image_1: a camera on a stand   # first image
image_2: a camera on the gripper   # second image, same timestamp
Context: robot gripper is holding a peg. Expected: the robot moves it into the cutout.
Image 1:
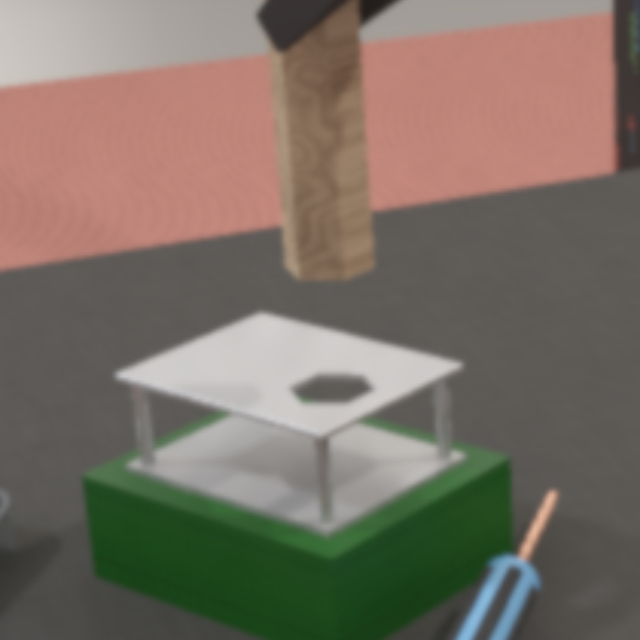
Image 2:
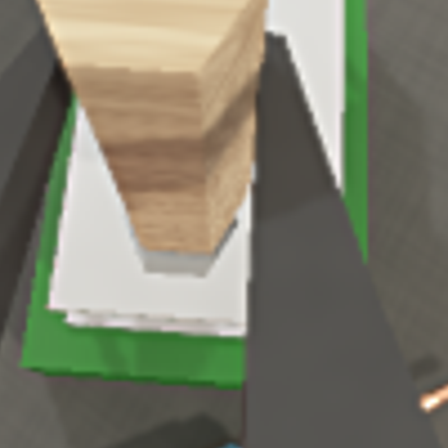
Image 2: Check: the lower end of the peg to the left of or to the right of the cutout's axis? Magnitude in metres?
0.002 m right
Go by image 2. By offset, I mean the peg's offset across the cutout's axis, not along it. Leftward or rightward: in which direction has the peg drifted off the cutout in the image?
Rightward
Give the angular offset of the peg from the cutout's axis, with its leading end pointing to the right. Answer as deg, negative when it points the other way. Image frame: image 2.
0
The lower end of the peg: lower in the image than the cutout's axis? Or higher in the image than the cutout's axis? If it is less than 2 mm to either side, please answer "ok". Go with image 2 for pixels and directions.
ok
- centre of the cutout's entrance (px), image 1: (332, 388)
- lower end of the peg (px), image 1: (330, 267)
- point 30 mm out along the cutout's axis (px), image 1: (326, 304)
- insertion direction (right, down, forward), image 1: [0.02, 0.92, 0.40]
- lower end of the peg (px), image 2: (182, 188)
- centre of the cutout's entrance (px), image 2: (180, 218)
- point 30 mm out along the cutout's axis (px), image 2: (175, 194)
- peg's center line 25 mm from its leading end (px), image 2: (177, 162)
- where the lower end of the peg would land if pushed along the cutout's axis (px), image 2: (187, 223)
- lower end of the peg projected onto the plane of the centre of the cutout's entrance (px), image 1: (338, 387)
